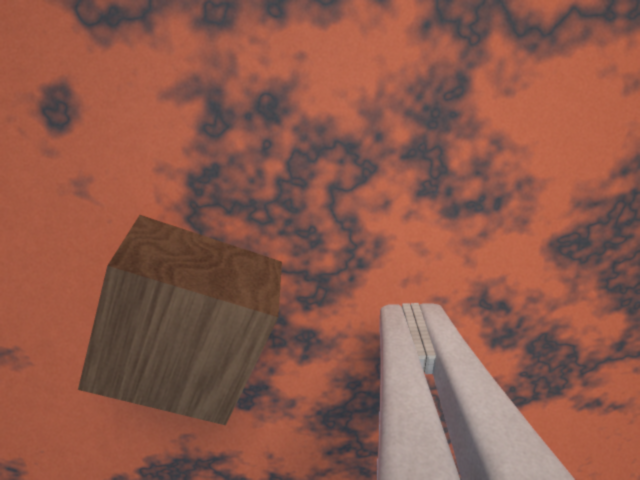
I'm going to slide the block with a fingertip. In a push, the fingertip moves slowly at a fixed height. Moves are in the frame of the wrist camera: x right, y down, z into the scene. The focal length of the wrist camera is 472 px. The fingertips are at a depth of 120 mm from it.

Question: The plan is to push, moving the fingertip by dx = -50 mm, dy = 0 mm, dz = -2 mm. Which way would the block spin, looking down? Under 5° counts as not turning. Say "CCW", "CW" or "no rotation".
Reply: CCW

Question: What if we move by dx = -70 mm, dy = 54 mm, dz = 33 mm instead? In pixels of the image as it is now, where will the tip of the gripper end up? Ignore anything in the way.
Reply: [173, 461]

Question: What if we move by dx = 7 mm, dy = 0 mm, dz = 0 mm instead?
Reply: [437, 311]
